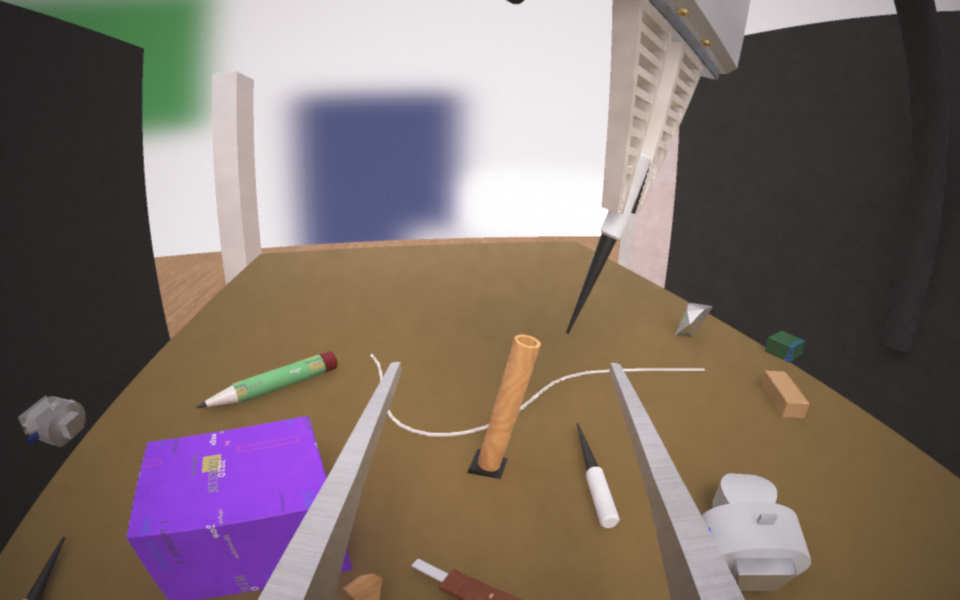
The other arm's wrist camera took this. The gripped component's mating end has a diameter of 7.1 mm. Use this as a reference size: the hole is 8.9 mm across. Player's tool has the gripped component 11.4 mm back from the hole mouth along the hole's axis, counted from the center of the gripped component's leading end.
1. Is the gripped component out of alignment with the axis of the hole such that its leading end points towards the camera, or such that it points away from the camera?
towards

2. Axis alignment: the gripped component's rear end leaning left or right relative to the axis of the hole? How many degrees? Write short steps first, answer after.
Leading end at (567, 333)
50 mm back along its center line: (613, 225)
If it were straight, that would be at (602, 222)
The difference has a component of 13.0 px right
At about 2.44 px/mm, that's 13.0 / 2.44 = 5.3 mm
Its rear end leans asin(5.3 / 50) = 6° that way, so its leading end points left
Answer: 6° right

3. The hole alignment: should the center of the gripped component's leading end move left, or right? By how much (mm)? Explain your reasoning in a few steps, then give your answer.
Leading end at (567, 333), hole at (527, 341)
Gap along the axis ≈ 11.4 mm
Pushed straight in, it lands at (559, 355)
Its miss has a component of 34.9 px right
Scale that way ≈ 2.23 px/mm
Offset = 34.9 / 2.23 = 15.7 mm
Answer: 15.7 mm left

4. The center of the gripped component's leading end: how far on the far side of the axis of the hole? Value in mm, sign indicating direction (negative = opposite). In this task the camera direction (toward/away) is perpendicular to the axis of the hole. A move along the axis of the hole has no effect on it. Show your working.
Leading end at (567, 333), hole at (527, 341)
Gap along the axis ≈ 11.4 mm
Pushed straight in, it lands at (559, 355)
Its miss has a component of 3.9 px towards the camera
Scale that way ≈ 0.97 px/mm
Offset = 3.9 / 0.97 = 4.0 mm
Answer: -4.0
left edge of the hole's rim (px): (518, 338)
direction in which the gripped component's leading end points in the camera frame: [-0.36, 0.90, 0.24]
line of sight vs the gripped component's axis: 77°
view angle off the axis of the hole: 65°
